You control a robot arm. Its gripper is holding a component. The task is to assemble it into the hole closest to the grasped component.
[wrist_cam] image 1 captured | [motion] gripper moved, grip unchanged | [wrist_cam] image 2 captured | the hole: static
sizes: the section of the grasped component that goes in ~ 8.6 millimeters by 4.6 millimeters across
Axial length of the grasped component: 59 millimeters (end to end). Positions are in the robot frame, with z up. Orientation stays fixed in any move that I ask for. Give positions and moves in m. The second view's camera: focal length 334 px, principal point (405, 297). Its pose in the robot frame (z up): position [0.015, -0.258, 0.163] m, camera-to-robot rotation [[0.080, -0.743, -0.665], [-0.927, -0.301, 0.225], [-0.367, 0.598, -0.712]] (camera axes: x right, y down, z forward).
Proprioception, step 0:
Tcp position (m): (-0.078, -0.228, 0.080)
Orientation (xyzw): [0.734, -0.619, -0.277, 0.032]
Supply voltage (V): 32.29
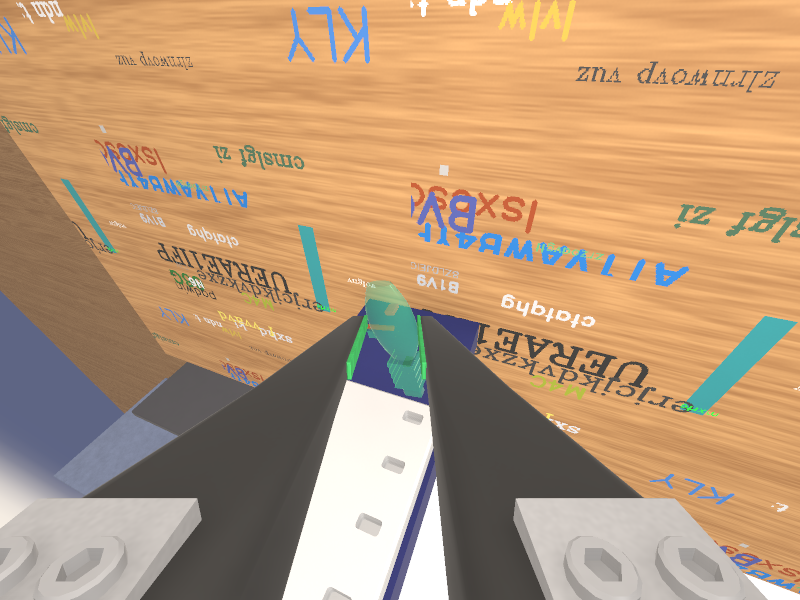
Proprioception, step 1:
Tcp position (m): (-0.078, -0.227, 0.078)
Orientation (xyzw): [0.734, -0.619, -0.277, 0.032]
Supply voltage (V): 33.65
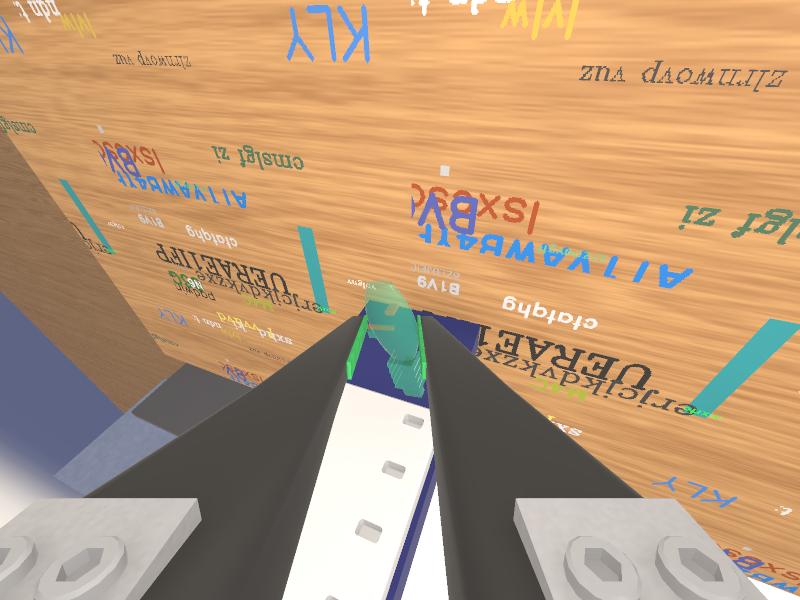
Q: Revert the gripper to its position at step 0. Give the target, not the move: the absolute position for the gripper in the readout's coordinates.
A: (-0.078, -0.228, 0.080)
